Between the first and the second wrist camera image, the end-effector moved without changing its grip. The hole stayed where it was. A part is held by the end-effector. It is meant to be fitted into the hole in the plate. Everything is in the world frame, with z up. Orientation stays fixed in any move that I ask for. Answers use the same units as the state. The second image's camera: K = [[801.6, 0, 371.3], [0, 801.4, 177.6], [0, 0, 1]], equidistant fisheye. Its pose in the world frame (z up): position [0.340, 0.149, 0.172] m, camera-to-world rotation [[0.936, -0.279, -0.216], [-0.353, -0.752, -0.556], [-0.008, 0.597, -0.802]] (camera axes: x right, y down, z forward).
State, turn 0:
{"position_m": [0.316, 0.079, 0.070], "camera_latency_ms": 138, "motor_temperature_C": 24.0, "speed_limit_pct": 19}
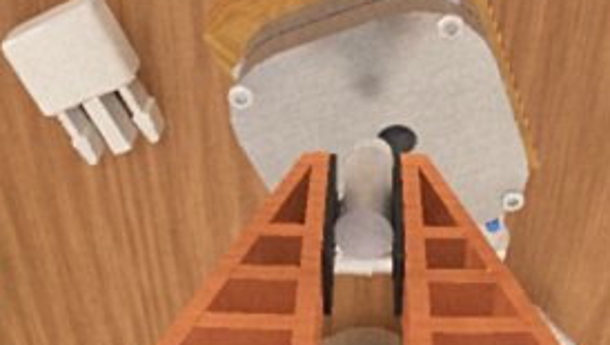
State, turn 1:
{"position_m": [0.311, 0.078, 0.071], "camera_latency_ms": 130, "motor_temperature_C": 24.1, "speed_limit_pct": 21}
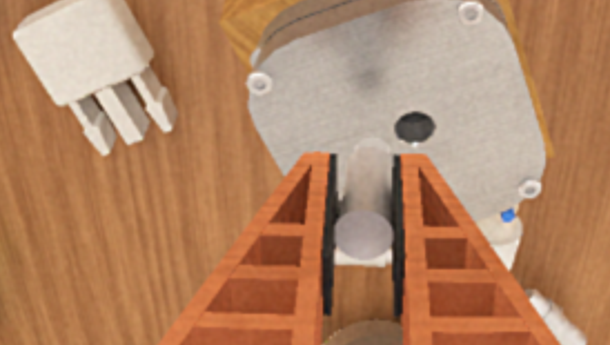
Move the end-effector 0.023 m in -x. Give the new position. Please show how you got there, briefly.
Now at [0.311, 0.078, 0.071]
Move by [-0.023, 0.000, 0.000]
x: 0.311 - 0.023 = 0.288
y: 0.078 + 0.000 = 0.078
z: 0.071 + 0.000 = 0.071
Answer: [0.288, 0.078, 0.071]
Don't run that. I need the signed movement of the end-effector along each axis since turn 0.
[-0.005, -0.001, 0.001]
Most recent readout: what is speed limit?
21%
